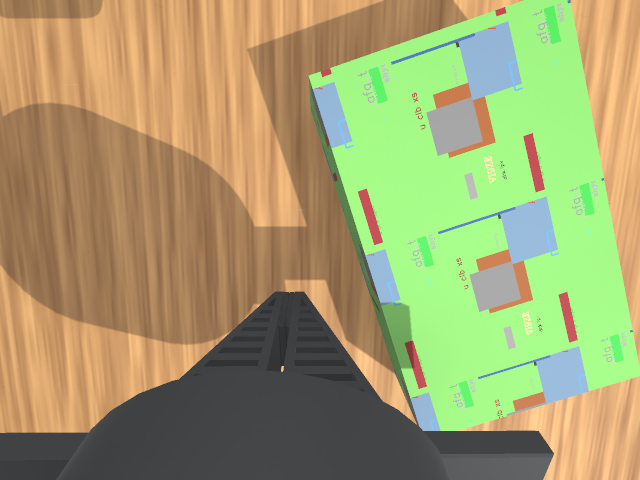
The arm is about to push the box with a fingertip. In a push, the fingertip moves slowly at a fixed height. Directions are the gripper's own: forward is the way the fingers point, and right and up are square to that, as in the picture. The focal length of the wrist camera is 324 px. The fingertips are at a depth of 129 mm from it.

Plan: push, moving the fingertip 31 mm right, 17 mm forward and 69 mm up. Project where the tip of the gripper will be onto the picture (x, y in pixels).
(374, 124)

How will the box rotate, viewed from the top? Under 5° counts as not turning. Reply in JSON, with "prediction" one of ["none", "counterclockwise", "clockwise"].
{"prediction": "clockwise"}

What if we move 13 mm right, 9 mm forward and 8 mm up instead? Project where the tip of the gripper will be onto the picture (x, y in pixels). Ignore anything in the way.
(322, 282)

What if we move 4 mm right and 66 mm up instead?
(297, 137)
